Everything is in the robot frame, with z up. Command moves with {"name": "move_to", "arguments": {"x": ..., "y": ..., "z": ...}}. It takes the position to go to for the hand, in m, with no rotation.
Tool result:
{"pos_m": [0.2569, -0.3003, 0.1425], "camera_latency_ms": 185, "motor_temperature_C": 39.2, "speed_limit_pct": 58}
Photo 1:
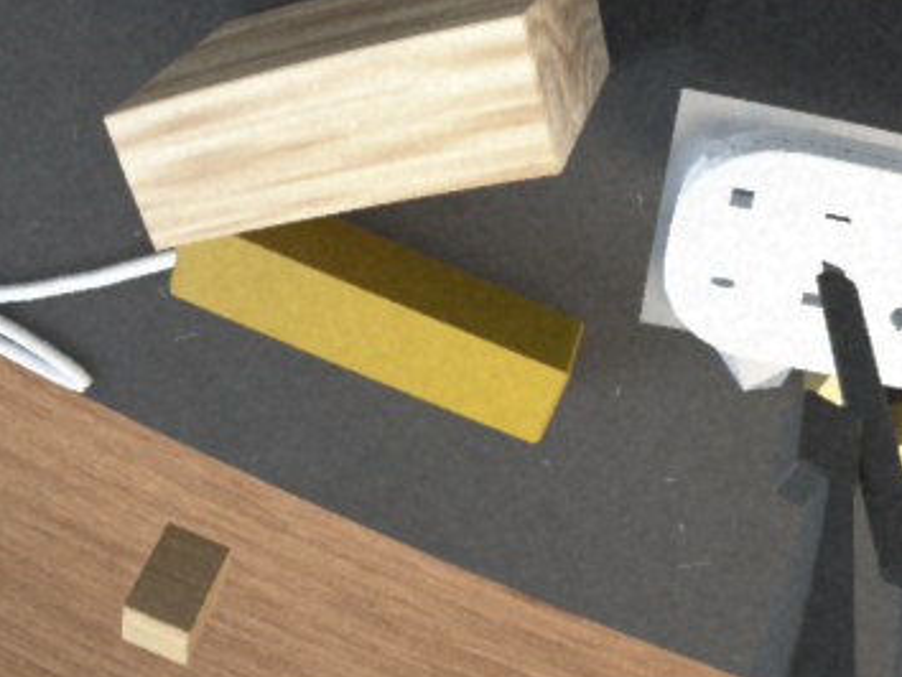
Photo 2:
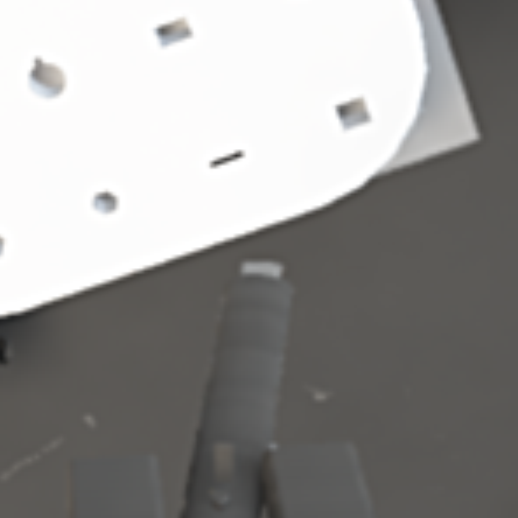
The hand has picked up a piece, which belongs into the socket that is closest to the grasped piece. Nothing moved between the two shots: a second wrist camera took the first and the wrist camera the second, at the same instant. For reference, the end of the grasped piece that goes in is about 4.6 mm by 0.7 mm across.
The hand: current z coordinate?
0.1425
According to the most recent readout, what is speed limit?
58%
